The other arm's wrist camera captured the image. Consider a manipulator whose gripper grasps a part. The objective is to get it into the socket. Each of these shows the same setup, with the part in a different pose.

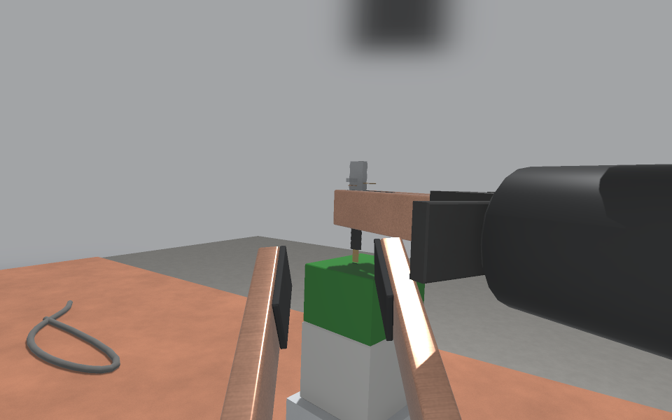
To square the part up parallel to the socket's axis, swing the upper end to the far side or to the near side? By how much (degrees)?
0°
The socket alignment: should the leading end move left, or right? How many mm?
0.0 mm
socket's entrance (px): (355, 263)

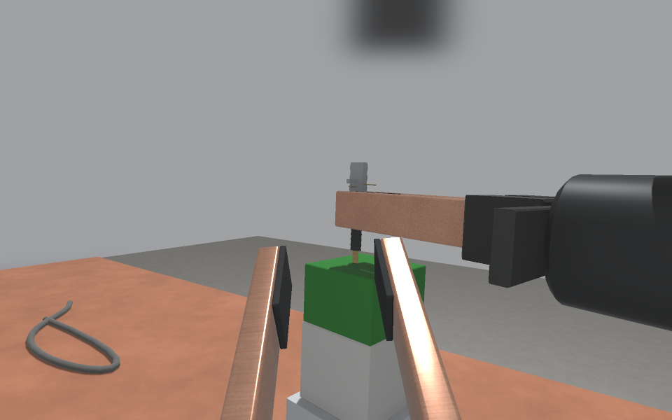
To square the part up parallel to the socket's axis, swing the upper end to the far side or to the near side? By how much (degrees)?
0°
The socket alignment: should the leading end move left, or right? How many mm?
right, 0.1 mm
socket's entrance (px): (355, 263)

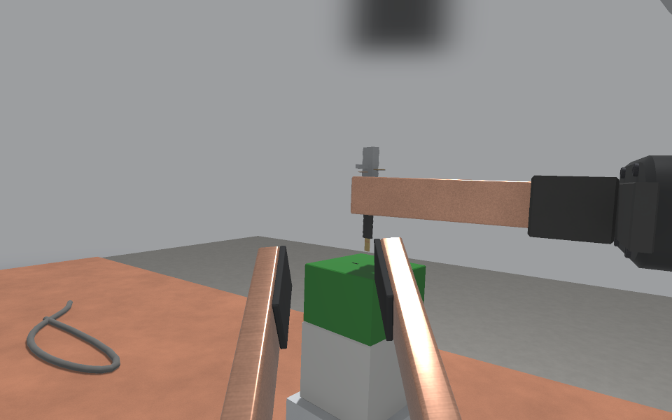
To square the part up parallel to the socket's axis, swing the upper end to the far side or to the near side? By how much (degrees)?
0°
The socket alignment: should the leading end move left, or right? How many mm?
left, 6.4 mm
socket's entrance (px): (355, 263)

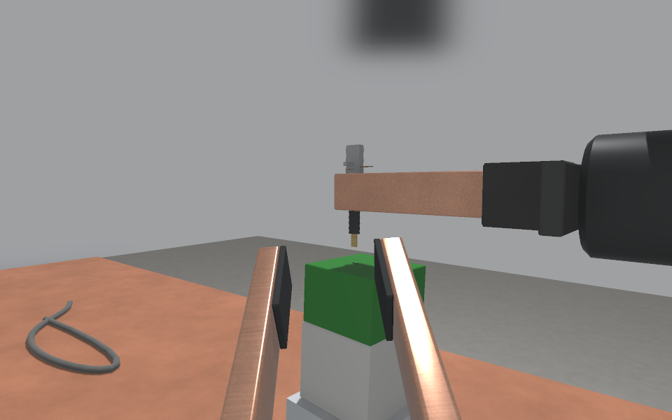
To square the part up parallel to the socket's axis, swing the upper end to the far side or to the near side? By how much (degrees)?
near side, 1°
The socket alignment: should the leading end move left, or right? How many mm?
right, 1.0 mm
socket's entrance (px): (355, 263)

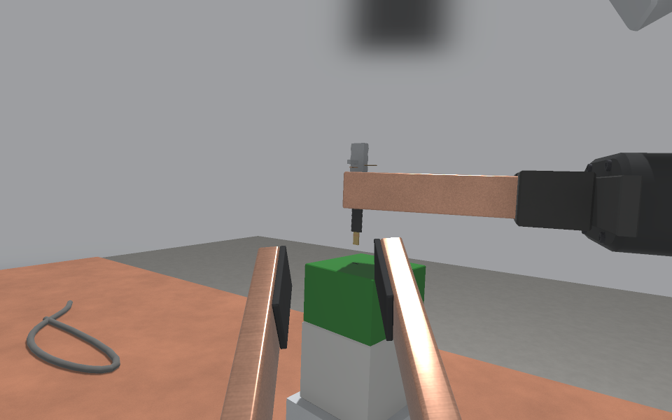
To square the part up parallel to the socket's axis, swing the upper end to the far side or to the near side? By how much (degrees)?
0°
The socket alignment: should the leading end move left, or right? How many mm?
0.0 mm
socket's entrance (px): (355, 263)

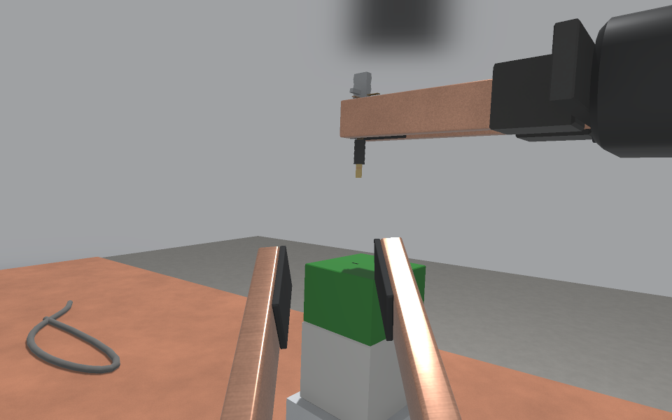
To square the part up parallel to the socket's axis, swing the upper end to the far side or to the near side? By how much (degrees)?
0°
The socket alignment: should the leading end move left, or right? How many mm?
0.0 mm
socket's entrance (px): (355, 263)
